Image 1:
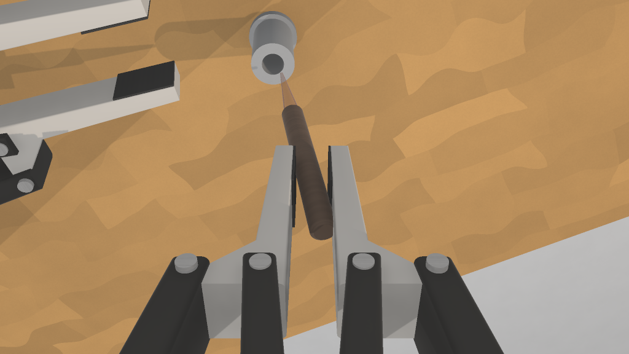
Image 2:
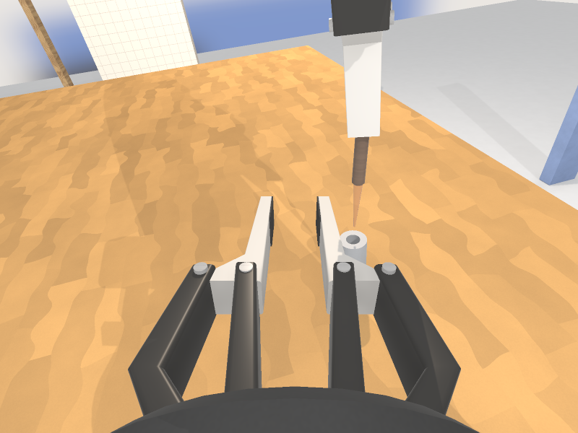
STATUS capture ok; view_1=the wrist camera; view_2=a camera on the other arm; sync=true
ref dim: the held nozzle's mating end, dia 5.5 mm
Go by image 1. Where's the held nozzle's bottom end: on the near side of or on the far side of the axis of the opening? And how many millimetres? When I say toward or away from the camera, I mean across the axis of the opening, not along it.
Far side, 1 mm
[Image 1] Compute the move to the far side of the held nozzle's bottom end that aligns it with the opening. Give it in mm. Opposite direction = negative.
-1
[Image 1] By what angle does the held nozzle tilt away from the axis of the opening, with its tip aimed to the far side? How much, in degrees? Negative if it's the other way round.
-3
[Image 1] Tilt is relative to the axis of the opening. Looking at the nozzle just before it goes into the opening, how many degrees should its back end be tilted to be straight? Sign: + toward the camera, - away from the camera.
+3°
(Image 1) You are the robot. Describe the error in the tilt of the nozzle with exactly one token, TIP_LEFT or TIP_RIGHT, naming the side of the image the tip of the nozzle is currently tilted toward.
TIP_LEFT
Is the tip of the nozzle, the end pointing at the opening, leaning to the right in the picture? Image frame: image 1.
No
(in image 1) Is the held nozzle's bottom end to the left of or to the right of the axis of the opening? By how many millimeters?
Right, 3 mm
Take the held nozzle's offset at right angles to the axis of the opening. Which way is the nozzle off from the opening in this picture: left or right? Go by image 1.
right
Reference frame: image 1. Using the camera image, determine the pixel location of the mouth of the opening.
(272, 64)
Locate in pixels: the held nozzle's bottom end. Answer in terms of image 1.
(281, 73)
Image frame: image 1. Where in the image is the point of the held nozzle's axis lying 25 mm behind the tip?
(290, 105)
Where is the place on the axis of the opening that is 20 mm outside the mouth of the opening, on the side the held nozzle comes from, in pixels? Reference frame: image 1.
(272, 85)
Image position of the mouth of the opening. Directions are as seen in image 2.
(353, 239)
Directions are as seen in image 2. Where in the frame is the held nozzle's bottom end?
(354, 226)
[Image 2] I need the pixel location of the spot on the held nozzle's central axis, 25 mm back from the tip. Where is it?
(357, 191)
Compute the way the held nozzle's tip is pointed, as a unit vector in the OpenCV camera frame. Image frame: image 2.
[0.02, 0.84, 0.54]
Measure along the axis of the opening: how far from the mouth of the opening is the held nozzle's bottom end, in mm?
8 mm
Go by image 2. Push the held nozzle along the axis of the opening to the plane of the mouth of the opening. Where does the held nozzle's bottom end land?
(354, 235)
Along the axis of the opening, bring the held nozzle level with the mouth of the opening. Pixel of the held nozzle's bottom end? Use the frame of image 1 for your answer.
(281, 65)
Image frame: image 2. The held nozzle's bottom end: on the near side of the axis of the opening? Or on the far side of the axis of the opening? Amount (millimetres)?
Far side, 3 mm
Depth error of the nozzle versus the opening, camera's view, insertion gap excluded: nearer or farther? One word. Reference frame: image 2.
farther
